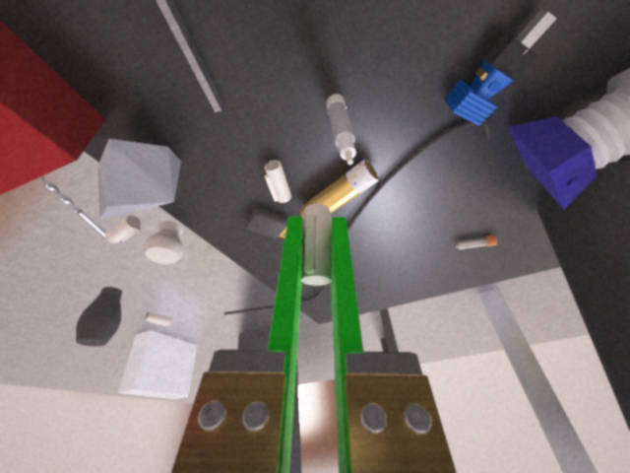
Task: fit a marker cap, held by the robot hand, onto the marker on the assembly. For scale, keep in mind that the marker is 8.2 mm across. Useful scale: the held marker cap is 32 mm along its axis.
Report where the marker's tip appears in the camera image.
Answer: (350, 162)
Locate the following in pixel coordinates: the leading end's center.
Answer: (317, 210)
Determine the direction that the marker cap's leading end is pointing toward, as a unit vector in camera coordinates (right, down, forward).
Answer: [0.01, -0.89, 0.46]
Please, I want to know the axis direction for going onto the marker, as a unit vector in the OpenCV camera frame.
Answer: [-0.08, -0.79, 0.61]
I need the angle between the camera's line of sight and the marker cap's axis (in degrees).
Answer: 57.5 degrees
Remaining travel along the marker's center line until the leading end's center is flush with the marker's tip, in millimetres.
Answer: 24.6 mm
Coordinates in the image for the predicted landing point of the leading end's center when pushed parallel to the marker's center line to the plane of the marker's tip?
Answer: (312, 173)
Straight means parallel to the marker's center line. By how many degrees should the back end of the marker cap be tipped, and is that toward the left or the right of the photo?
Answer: 7.2°, toward the right.
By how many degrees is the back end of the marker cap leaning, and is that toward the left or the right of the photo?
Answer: 7.2°, toward the left.
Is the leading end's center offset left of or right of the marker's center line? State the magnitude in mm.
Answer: Left, 18.7 mm
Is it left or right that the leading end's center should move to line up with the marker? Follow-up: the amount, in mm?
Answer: Right, 18.7 mm
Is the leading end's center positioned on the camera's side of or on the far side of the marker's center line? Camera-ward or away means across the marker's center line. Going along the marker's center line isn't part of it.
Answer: Far side
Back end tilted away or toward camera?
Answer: away
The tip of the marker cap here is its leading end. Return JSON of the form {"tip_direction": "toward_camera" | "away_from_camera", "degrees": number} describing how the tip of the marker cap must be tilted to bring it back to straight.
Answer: {"tip_direction": "away_from_camera", "degrees": 9.2}
